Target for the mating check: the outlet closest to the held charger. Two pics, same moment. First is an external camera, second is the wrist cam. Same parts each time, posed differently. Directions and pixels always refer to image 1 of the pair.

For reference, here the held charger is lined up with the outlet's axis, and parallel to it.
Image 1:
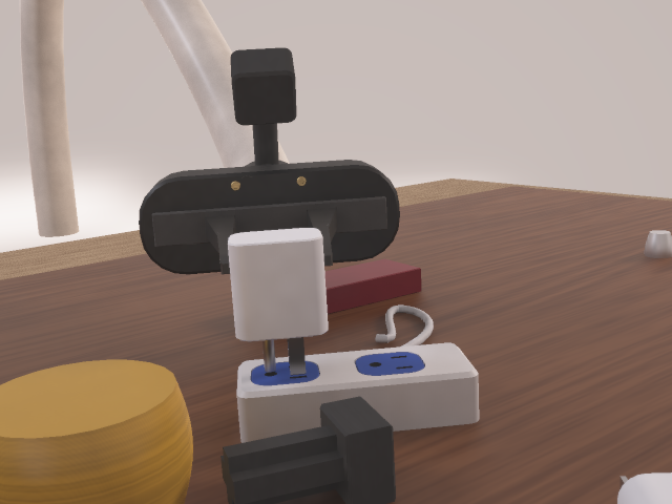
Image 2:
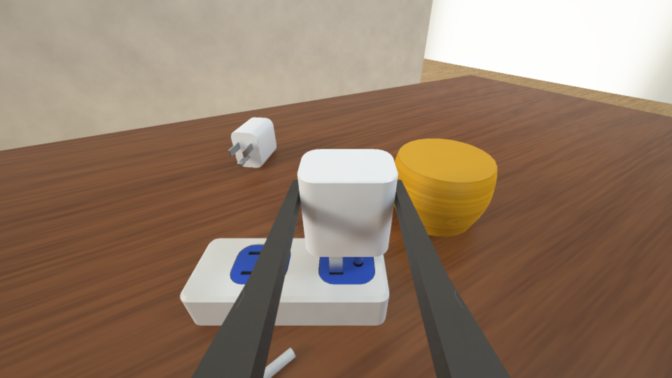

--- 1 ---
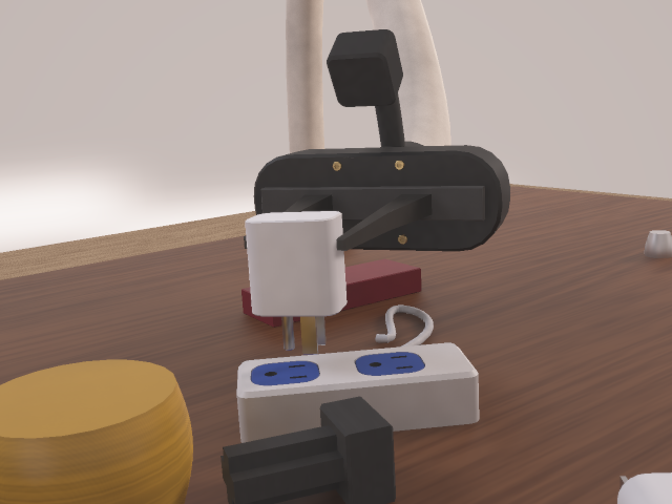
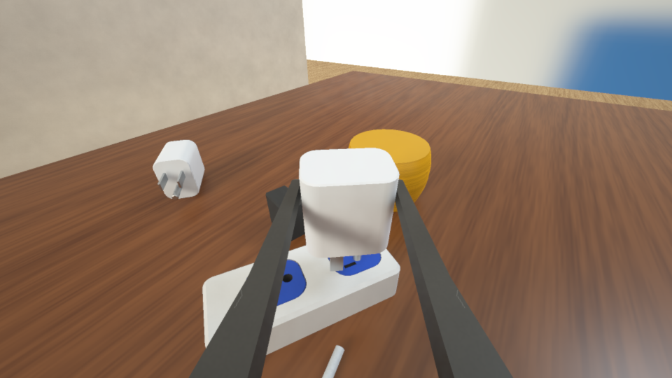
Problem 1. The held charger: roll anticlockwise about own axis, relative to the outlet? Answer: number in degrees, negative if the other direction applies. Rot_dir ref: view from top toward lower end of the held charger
-19

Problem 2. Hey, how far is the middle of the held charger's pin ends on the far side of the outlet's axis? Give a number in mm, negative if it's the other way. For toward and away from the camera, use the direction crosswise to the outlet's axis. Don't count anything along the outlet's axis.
+7.2

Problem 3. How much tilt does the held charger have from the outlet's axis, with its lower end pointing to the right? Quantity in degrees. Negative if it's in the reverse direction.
0

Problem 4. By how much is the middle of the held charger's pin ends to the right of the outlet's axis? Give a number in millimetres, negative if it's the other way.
+8.0
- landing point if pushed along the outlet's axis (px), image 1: (304, 365)
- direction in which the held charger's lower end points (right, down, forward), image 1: [0.06, 0.98, 0.18]

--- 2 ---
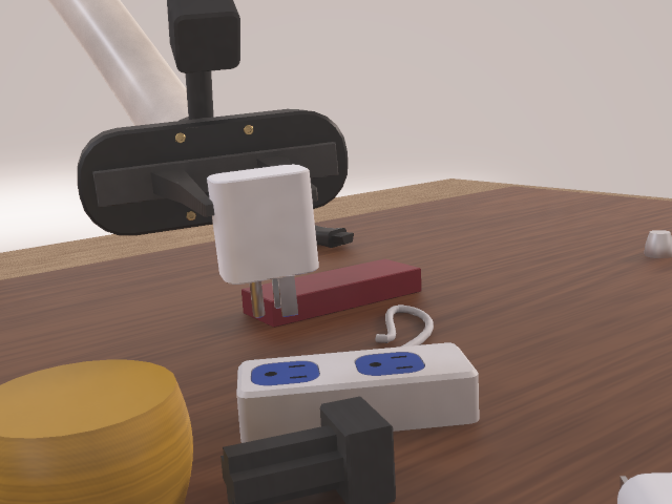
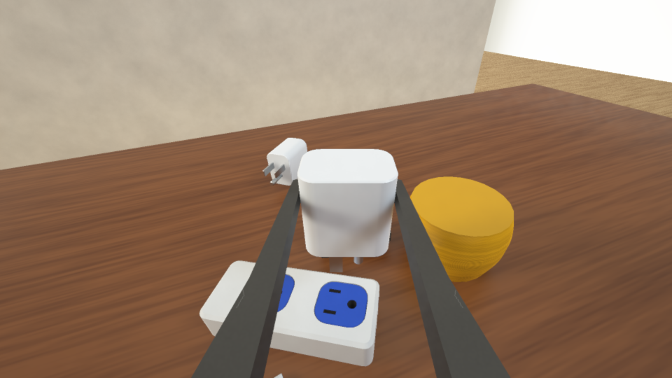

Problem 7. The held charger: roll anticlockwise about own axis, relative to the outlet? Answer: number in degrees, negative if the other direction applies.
+11

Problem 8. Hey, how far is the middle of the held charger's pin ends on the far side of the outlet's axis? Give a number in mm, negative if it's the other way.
-6.5

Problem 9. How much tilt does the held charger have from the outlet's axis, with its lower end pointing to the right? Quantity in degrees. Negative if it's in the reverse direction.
+2

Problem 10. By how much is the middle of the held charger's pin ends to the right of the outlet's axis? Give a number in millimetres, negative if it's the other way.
-2.7
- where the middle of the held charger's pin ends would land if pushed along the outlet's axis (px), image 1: (278, 379)
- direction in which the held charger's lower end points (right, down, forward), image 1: [0.09, 0.97, 0.24]

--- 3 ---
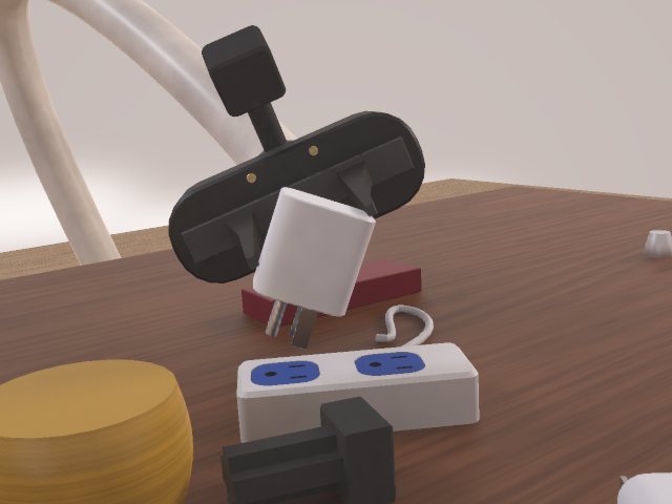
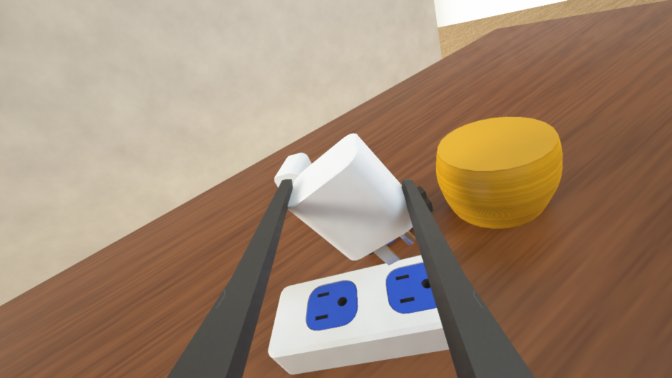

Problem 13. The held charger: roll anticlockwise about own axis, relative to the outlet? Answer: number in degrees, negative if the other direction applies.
0

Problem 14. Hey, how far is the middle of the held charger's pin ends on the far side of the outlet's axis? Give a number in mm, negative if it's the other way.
-9.9

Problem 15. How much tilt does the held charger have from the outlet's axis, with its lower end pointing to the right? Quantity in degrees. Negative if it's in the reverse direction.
-21

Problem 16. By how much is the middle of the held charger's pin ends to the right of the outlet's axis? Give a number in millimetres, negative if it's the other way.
+0.9
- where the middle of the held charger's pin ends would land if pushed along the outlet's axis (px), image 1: (288, 381)
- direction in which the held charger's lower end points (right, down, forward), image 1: [-0.31, 0.94, 0.18]

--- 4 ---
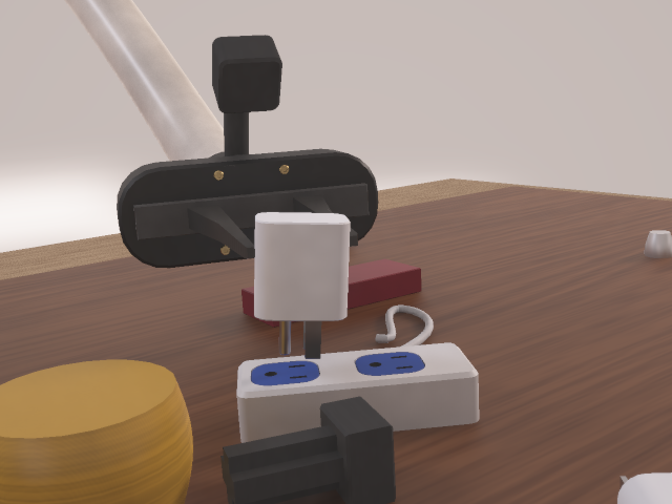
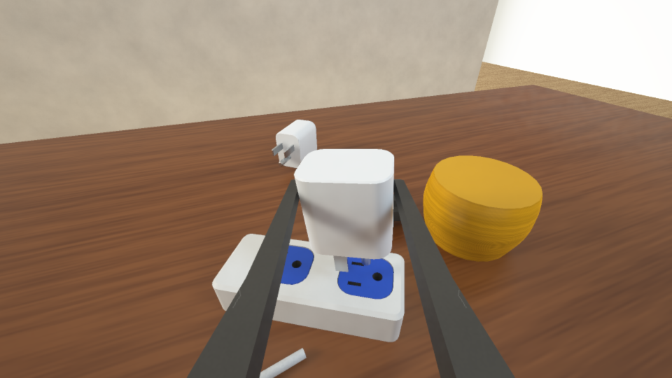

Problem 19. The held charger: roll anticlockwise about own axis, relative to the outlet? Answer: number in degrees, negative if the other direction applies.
0

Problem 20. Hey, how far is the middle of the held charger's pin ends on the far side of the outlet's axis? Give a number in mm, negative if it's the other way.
-0.8

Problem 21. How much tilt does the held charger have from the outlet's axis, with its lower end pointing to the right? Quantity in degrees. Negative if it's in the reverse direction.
-5

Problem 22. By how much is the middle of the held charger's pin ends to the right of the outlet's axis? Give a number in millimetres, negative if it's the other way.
+6.3
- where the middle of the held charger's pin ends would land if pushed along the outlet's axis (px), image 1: (300, 372)
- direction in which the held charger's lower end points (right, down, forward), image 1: [-0.03, 0.98, 0.20]
